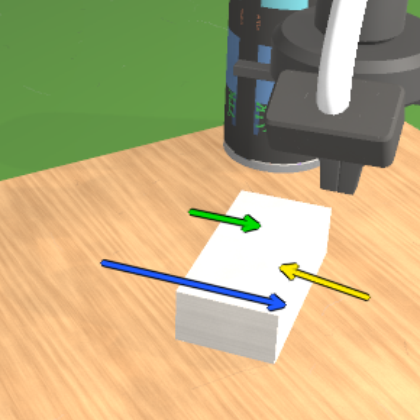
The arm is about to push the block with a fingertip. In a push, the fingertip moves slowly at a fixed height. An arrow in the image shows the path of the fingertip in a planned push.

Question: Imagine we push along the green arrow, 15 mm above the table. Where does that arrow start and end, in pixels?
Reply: From (191, 211) to (256, 225)

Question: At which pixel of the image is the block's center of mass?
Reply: (256, 270)

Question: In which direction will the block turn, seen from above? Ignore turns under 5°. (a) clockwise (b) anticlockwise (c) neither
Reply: a
